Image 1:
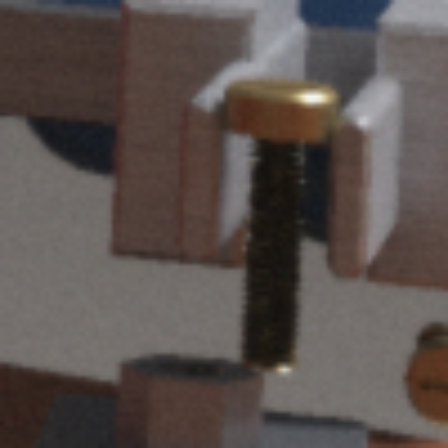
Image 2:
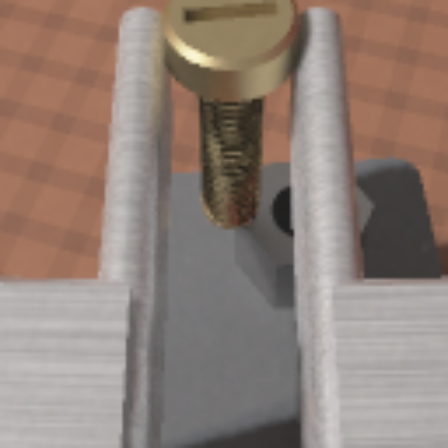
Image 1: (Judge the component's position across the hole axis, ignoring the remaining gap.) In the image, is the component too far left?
No
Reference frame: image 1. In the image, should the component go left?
Yes
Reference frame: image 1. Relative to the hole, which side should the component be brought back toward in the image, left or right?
Left
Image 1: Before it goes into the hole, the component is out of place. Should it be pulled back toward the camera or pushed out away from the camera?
Pushed out
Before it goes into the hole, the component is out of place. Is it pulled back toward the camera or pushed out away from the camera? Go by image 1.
Pulled back
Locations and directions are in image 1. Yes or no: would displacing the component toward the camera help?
No
